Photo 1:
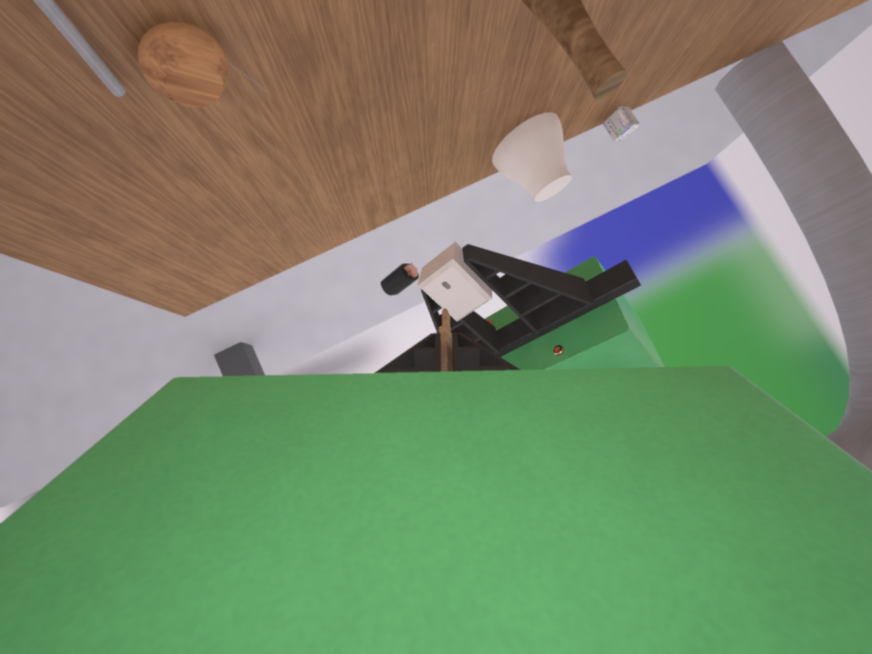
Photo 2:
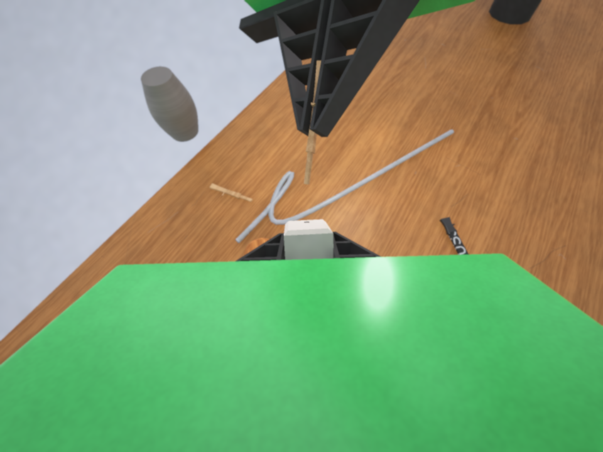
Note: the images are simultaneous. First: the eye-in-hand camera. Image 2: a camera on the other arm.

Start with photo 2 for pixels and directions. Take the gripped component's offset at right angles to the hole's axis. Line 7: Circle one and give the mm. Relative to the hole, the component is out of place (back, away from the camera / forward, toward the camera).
Forward, toward the camera, 1.2 mm
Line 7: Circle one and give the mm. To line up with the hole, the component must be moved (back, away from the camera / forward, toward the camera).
Back, away from the camera, 1.2 mm
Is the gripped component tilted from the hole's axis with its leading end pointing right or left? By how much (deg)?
Left, 9.5 deg
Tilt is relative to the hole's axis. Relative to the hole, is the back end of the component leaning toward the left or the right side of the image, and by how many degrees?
Toward the right side, 9.5 degrees
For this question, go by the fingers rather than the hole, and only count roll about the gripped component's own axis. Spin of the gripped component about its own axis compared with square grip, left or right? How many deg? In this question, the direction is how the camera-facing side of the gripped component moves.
Unclear from this view: somewhere between 4.0 deg right and 33.0 deg right. I'd look again from closer, or from another side.
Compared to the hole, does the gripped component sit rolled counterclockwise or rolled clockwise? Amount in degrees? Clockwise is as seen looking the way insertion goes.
Can't tell exactly from this view: somewhere between 21.0 deg clockwise and 8.0 deg counterclockwise. A closer look or another angle would help.
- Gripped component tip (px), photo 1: (445,312)
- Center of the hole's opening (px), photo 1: (446,285)
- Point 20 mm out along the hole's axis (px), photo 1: (441,315)
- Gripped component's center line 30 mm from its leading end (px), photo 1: (447,358)
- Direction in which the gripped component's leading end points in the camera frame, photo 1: [0.01, -0.52, 0.85]
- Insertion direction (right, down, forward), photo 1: [0.10, -0.64, 0.76]
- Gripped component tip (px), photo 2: (306,184)
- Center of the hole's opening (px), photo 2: (306,222)
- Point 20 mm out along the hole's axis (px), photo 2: (304,178)
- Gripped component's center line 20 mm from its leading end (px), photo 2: (312,138)
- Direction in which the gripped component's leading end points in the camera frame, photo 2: [-0.12, 0.98, 0.15]
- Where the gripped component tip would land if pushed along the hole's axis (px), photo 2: (308,222)
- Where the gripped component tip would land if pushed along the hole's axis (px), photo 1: (449,286)
